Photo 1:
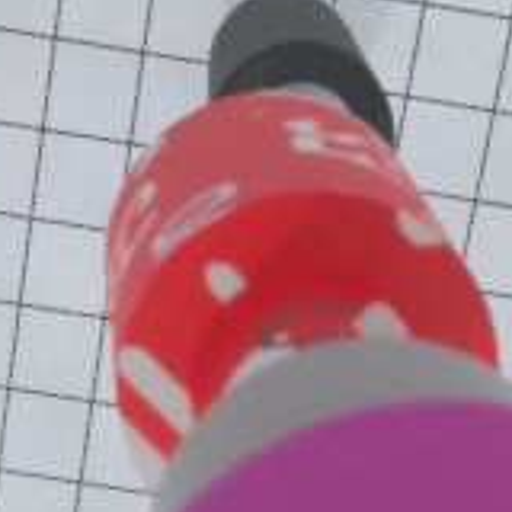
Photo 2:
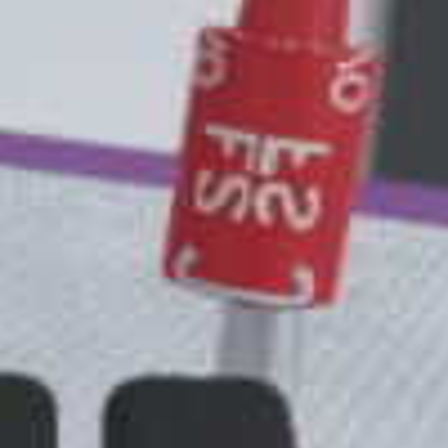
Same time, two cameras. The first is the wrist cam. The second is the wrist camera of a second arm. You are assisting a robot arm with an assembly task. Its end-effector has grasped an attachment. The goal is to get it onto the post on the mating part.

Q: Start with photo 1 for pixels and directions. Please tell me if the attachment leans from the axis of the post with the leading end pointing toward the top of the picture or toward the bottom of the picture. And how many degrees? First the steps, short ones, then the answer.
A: Leading end at (264, 256)
30 mm back along its center line: (325, 434)
If it were straight, that would be at (278, 387)
The difference has a component of 47.9 px toward the bottom of the picture
At about 24.47 px/mm, that's 47.9 / 24.47 = 2.0 mm
Its back end leans asin(2.0 / 30) = 4° that way, so its leading end points toward the top of the picture
Final answer: 4° up

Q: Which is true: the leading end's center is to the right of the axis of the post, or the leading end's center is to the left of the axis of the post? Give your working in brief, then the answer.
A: Leading end at (264, 256), post at (335, 280)
Gap along the axis ≈ 1.9 mm
Pushed straight on, it lands at (263, 249)
Its miss has a component of 72.8 px left
Scale that way ≈ 19.0 px/mm
Offset = 72.8 / 19.0 = 3.8 mm
Final answer: Left

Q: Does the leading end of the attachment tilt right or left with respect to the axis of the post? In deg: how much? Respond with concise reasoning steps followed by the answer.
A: Leading end at (264, 256)
30 mm back along its center line: (325, 434)
If it were straight, that would be at (278, 387)
The difference has a component of 48.1 px right
At about 24.79 px/mm, that's 48.1 / 24.79 = 1.9 mm
Its back end leans asin(1.9 / 30) = 4° that way, so its leading end points left
Final answer: 4° left

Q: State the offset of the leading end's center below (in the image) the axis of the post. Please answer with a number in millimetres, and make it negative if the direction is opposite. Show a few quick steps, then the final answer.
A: Leading end at (264, 256), post at (335, 280)
Gap along the axis ≈ 1.9 mm
Pushed straight on, it lands at (263, 249)
Its miss has a component of 30.4 px toward the top of the picture
Scale that way ≈ 19.22 px/mm
Offset = 30.4 / 19.22 = 1.6 mm
Final answer: -1.6
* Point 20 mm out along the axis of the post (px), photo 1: (356, 362)
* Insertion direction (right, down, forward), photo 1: [0.02, -0.40, 0.92]
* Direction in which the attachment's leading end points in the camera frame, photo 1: [-0.04, -0.46, 0.89]
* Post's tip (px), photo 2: (265, 299)
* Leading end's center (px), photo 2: (247, 287)
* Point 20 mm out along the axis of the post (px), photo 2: (286, 90)
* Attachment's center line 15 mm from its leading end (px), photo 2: (274, 127)
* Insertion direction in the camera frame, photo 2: [-0.08, 0.95, 0.29]
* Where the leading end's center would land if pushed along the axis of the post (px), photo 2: (245, 306)
